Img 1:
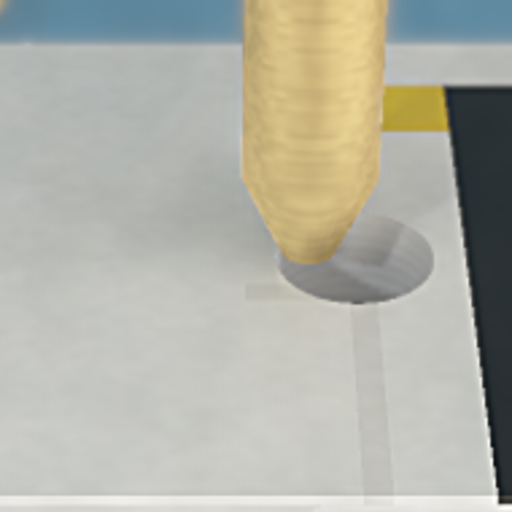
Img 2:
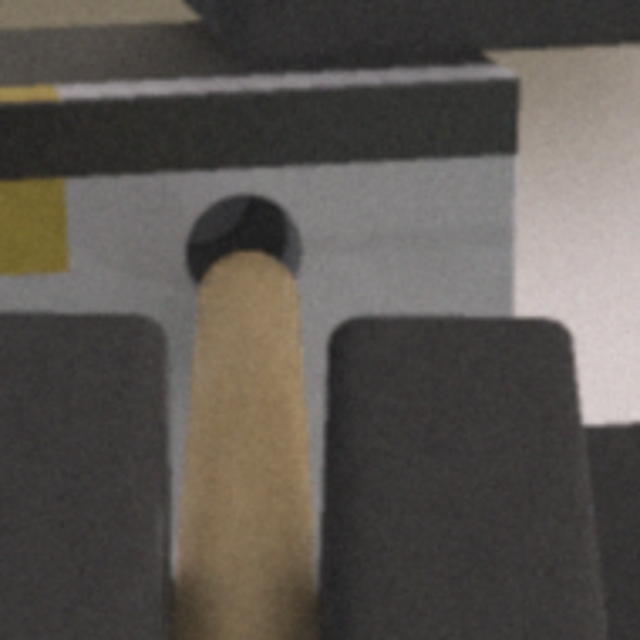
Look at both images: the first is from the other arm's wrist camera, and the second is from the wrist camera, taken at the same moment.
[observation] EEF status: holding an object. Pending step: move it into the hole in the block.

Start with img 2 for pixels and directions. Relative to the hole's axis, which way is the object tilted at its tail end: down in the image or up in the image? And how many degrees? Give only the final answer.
0°
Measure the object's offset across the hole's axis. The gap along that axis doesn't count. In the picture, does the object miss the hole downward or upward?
It misses downward in the picture.
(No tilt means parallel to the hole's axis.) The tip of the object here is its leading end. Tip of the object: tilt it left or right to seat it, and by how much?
Left by 9°
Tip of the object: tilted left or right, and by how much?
Right by 9°
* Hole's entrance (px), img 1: (354, 257)
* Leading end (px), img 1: (307, 252)
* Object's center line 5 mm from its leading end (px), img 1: (312, 113)
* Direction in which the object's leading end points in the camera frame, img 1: [0.00, 0.80, 0.60]
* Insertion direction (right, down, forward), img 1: [0.00, 0.70, 0.72]
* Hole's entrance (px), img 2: (243, 253)
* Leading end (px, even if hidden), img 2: (248, 289)
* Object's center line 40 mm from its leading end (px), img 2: (245, 558)
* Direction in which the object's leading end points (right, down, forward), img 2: [0.02, -0.39, 0.92]
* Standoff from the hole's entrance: 0.3 mm
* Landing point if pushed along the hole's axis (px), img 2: (247, 288)
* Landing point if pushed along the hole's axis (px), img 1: (307, 259)
